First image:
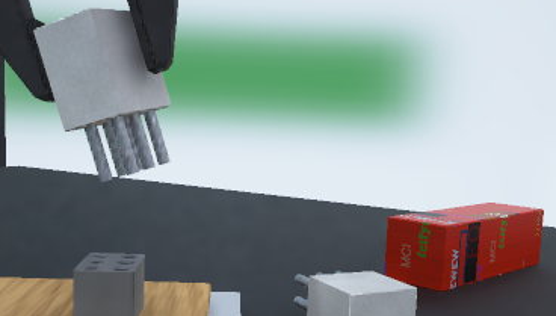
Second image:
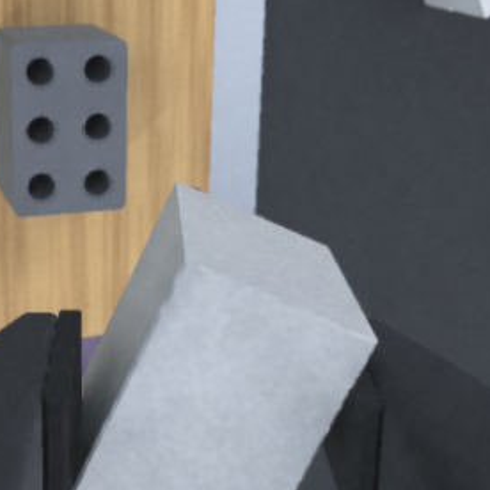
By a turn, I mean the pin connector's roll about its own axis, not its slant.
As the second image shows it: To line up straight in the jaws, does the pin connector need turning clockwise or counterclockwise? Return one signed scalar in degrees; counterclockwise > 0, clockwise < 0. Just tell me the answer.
+24
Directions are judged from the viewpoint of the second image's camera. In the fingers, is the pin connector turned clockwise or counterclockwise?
Clockwise
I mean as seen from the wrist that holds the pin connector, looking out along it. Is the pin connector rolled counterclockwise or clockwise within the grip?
Clockwise
